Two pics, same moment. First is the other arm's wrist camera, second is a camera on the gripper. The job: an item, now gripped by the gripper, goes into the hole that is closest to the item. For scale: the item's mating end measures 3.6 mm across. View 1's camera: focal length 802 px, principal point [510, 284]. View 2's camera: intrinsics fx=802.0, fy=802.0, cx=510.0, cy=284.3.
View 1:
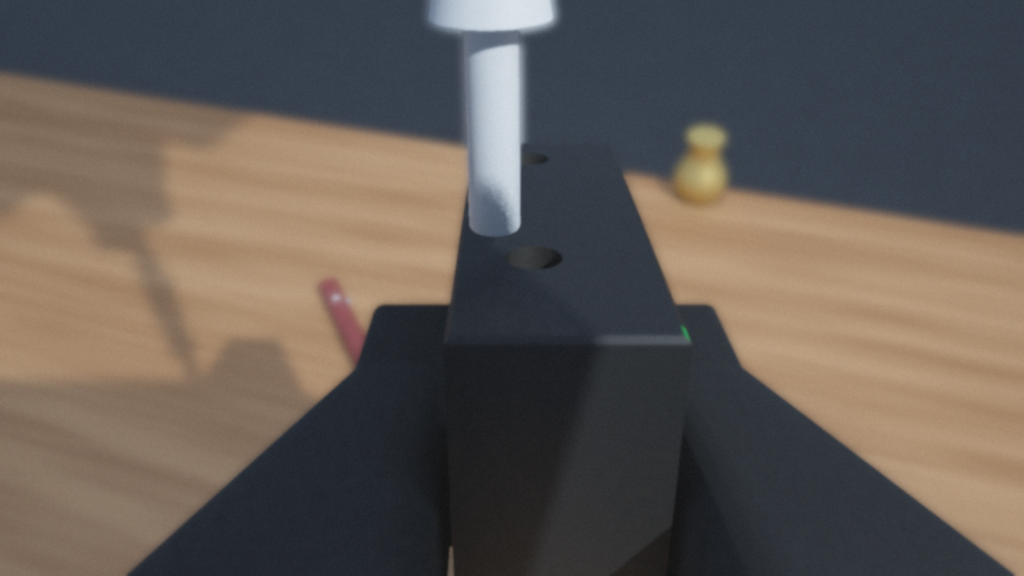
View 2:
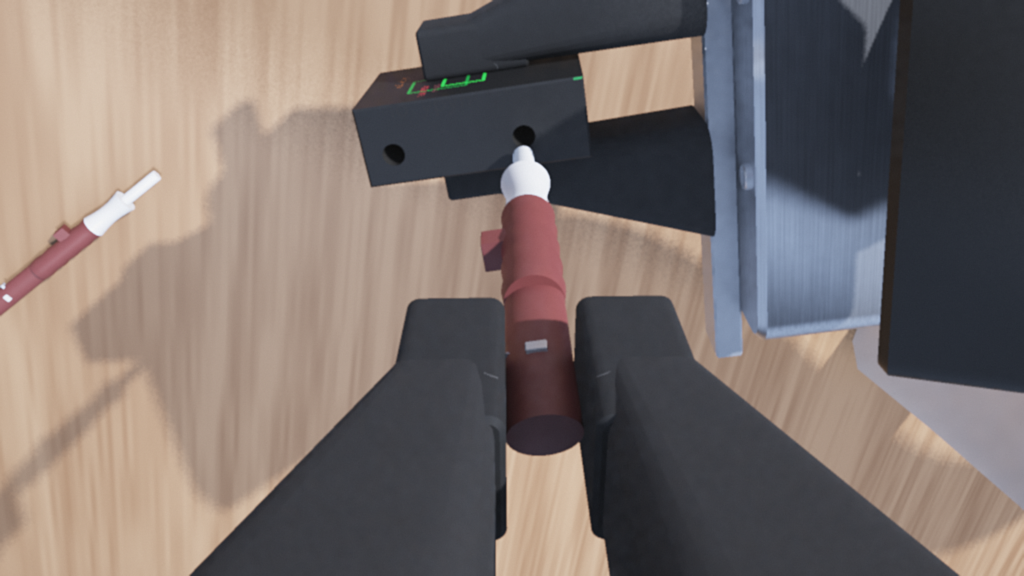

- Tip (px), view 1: [494, 226]
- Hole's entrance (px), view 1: [534, 257]
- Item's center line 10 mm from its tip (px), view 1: [492, 87]
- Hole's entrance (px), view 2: [523, 136]
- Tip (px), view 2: [523, 155]
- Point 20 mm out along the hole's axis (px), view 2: [522, 173]
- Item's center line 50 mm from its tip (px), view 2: [533, 284]
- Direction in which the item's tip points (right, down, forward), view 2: [-0.01, -0.46, 0.89]
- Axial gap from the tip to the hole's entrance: 2.2 mm
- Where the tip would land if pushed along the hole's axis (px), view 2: [523, 151]
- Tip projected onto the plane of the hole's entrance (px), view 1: [495, 254]
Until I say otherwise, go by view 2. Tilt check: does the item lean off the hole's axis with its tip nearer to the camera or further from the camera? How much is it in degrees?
0 degrees
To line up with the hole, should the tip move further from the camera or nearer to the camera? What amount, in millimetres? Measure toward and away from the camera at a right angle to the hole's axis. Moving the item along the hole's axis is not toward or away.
Nearer, 2.9 mm
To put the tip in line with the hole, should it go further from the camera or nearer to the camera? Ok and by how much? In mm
Nearer, 2.9 mm
